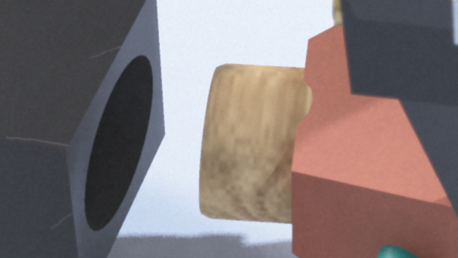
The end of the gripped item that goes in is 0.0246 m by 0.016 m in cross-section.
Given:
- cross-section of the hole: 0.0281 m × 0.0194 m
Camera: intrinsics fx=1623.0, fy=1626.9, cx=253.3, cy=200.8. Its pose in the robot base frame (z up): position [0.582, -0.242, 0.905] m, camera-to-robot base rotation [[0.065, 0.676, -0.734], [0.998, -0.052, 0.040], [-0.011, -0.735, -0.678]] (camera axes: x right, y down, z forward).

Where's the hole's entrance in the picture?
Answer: [120, 141]
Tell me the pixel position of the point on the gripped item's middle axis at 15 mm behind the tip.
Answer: [323, 145]
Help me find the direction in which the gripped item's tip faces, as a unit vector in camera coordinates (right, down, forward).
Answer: [-0.99, -0.06, 0.09]
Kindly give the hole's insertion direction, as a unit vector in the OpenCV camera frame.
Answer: [-0.97, -0.17, 0.20]
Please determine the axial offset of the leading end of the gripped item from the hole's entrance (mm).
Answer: 11.1
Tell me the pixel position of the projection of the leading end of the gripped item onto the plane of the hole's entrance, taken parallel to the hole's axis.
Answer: [129, 125]
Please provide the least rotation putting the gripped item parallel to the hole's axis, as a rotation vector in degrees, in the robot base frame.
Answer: [0, 0, -9]
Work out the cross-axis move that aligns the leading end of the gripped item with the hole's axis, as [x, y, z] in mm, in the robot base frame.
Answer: [3.7, -1.2, 0.4]
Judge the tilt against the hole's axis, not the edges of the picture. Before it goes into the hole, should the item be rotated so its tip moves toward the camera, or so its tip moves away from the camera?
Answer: It should be rotated so its tip moves away from the camera.
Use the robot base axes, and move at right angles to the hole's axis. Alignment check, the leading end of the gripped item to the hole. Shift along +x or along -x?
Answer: +x
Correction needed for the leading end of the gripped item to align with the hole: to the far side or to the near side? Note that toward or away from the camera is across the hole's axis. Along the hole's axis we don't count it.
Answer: Near side
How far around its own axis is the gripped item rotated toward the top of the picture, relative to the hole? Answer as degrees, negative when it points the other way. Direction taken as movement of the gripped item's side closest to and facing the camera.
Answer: -3
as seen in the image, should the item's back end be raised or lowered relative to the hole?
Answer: it should be lowered.
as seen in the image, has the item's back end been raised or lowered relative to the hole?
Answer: it's been raised.
